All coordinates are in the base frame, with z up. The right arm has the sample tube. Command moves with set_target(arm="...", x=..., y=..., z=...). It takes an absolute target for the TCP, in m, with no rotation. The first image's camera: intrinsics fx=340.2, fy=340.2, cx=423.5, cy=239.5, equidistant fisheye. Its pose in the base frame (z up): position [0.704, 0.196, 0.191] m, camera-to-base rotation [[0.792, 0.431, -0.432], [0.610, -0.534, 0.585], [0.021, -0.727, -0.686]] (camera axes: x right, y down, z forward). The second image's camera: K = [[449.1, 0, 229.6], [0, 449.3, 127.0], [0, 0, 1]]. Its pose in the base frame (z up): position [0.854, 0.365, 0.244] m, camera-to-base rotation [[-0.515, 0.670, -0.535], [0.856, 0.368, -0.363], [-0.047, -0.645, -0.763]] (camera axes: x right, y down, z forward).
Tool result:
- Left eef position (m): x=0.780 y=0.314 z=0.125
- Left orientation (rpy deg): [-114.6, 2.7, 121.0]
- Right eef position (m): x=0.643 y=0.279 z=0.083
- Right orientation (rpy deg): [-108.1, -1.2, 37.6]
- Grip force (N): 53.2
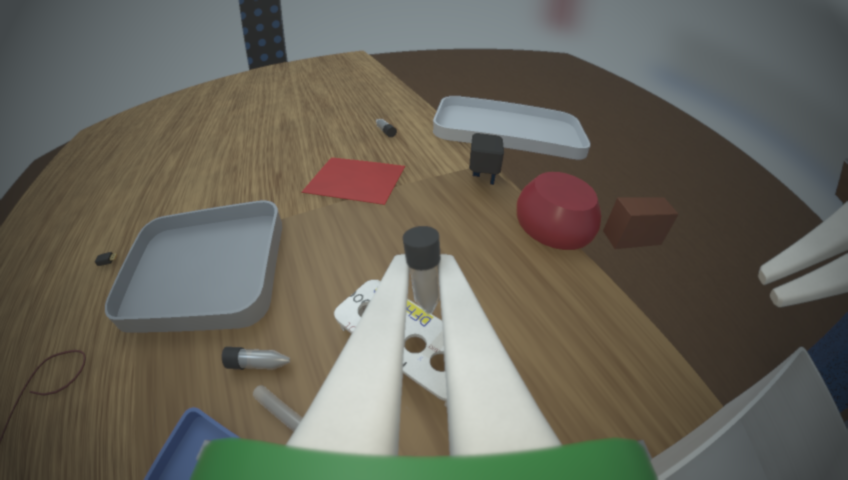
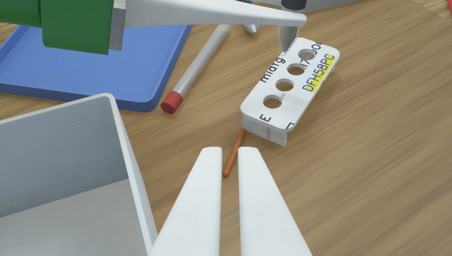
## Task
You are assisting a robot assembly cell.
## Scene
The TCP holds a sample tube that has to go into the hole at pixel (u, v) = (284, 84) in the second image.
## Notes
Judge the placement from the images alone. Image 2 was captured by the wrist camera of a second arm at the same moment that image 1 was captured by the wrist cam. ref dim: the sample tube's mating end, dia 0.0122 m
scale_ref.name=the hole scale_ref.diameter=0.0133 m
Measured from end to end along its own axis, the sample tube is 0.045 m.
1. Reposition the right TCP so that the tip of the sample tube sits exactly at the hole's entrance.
set_target(arm="right", x=0.636, y=0.277, z=0.047)
